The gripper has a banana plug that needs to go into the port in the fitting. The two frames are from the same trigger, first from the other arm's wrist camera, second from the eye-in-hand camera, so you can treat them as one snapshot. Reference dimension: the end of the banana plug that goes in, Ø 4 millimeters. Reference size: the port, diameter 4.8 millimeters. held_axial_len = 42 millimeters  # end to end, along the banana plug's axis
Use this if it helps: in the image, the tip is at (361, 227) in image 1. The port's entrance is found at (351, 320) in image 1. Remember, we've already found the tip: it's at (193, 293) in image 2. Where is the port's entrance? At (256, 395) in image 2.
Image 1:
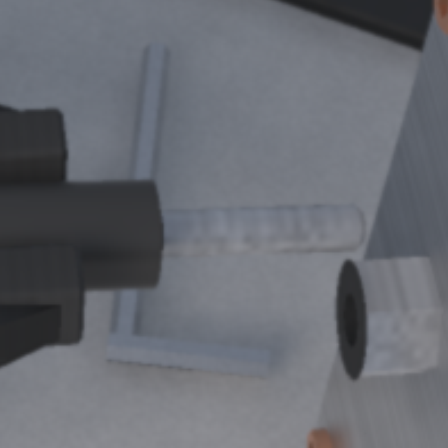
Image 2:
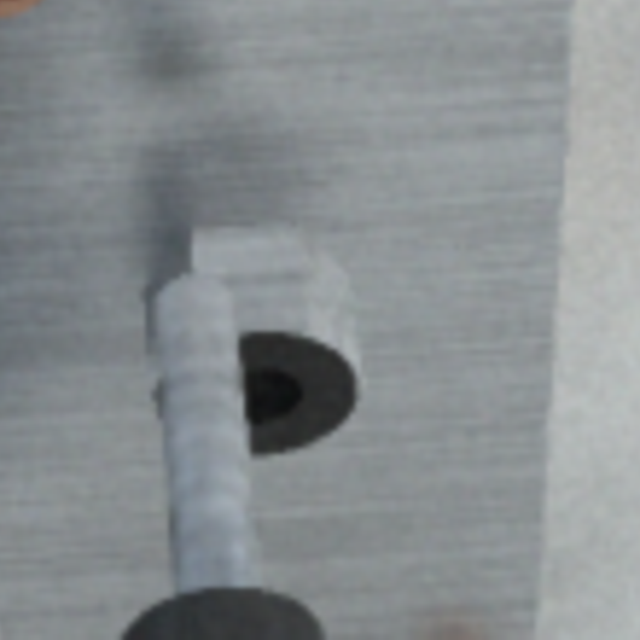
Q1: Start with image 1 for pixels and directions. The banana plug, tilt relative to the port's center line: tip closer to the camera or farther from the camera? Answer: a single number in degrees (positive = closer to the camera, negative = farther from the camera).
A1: -2

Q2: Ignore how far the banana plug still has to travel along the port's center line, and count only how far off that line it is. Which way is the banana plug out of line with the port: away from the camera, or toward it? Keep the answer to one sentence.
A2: It is out of line toward the camera.

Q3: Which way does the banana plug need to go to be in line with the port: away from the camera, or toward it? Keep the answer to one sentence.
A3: It needs to go away from the camera.

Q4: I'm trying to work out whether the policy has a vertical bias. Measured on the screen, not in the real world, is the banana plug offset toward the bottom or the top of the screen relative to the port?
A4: Top

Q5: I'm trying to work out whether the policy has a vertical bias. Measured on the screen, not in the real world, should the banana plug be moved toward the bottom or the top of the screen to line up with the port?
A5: Bottom

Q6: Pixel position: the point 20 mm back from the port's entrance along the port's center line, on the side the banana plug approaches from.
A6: (127, 334)

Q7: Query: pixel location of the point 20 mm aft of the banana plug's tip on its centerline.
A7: (128, 235)

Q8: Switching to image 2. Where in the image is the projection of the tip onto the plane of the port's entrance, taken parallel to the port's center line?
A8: (192, 289)

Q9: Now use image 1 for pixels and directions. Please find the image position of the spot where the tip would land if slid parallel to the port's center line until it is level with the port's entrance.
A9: (363, 227)
